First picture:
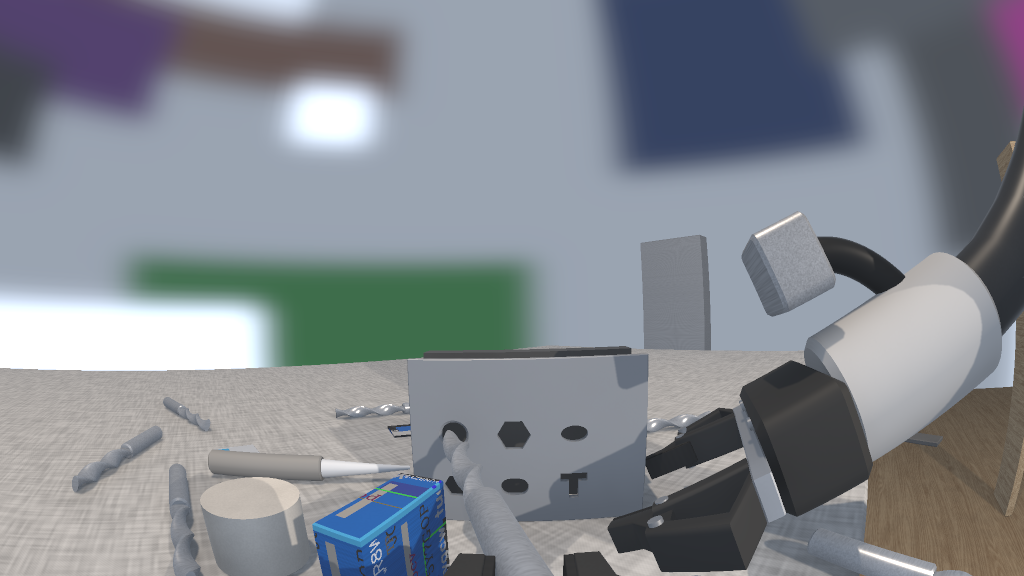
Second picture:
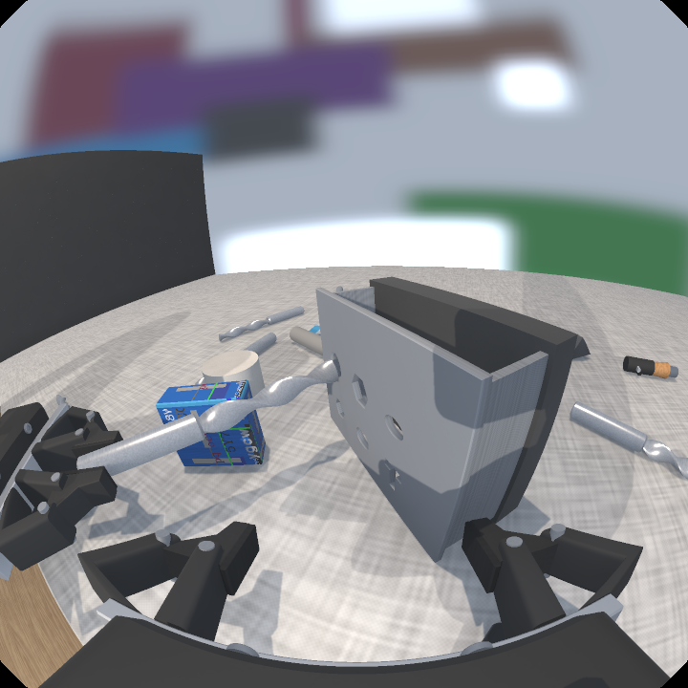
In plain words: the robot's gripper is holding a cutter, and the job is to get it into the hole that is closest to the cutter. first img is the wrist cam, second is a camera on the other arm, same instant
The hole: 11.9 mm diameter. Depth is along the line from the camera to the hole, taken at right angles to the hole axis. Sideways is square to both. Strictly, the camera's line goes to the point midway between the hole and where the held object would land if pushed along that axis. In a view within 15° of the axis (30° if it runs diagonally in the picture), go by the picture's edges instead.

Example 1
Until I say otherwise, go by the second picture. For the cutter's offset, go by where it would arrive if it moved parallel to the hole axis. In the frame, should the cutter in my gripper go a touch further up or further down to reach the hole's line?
up

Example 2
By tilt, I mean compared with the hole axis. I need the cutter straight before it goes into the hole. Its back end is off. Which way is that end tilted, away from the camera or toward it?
Toward the camera.

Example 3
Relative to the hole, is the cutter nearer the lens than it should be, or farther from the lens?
Farther

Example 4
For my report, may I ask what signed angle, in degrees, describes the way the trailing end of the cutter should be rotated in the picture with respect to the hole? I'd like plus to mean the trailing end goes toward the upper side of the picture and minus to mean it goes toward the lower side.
+7°

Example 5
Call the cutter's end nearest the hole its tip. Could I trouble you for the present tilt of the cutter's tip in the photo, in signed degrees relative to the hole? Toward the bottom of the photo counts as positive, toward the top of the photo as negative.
-7°
